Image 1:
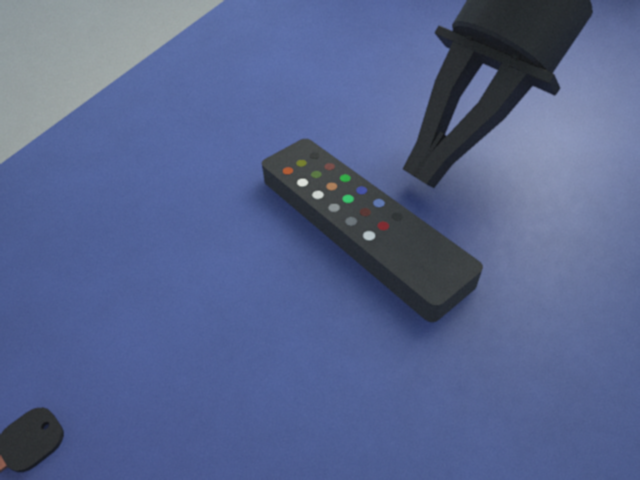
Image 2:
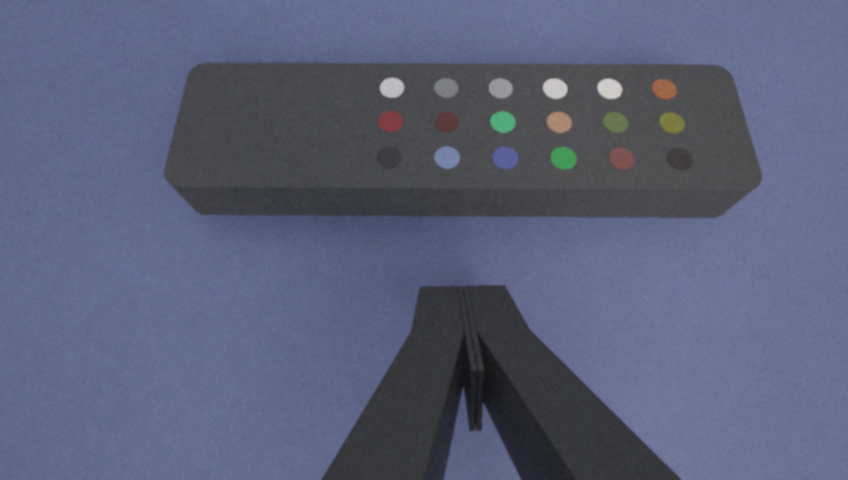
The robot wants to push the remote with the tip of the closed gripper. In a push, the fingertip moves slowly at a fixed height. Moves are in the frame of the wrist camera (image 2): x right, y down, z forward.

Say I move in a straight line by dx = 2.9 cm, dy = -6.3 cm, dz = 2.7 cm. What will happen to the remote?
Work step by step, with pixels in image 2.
The push goes from (462, 311) to (549, 94).
In image 2, it goes mostly up.
The center of mass is at (458, 139). Projected to the push's height, it's at (459, 135).
The push's line passes right of the center of mass.
Pushing up, right of the center of mass, turns it counterclockwise.
Answer: It slides, and turns counterclockwise by about 25° (seen from above).

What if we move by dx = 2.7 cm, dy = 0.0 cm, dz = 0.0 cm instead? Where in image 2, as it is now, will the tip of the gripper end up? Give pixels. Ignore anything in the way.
(567, 311)

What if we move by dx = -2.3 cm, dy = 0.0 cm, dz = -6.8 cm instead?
(314, 393)

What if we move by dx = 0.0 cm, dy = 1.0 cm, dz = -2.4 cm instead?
(471, 376)

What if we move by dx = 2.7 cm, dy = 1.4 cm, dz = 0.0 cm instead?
(566, 367)

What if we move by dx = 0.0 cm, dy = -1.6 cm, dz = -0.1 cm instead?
(462, 250)
